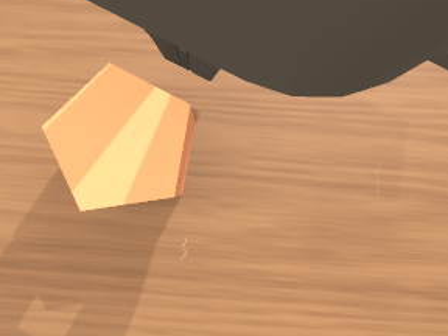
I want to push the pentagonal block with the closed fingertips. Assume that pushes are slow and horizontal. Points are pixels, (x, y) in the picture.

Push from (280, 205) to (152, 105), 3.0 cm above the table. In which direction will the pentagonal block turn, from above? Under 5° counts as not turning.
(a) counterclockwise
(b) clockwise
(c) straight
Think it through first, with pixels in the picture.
In the picture, it goes mostly left.
The center of mass is at (130, 145). Projected to the push's height, it's at (126, 143).
The push's line passes above the center of mass.
Pushing left, above the center of mass, turns it counterclockwise.
Answer: a
